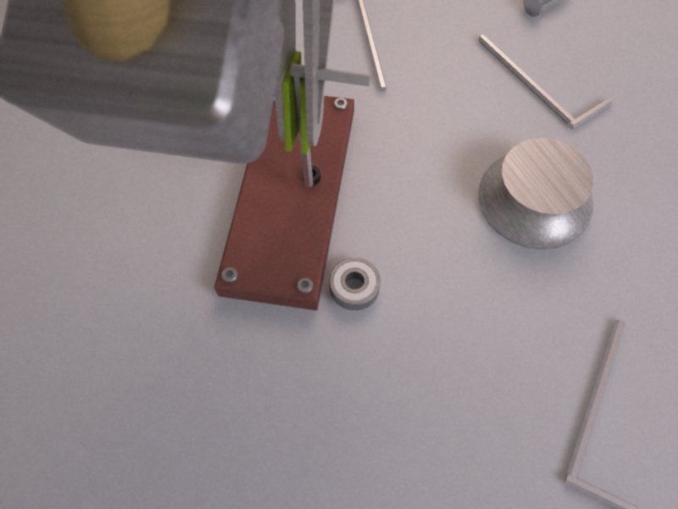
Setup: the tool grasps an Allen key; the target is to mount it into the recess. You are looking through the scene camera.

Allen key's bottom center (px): (308, 184)
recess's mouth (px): (311, 173)
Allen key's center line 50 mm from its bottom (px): (300, 104)
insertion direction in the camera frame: [0.01, 0.44, 0.90]
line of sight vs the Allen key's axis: 33°
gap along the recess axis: 4.9 mm
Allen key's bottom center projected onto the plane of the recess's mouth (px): (309, 190)
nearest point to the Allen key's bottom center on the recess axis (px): (310, 166)
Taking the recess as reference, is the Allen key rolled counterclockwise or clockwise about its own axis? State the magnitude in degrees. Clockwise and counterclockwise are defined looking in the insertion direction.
Hard to tell from this view: somewhere between 27° clockwise and 5° counterclockwise. I'd look again from closer, or from another side.
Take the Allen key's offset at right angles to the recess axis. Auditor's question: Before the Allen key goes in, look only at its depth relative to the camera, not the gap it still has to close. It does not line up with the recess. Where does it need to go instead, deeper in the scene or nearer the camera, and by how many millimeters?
Deeper in the scene, 8.7 mm
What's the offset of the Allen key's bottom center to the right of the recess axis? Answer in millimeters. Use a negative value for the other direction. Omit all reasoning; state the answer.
-1.5
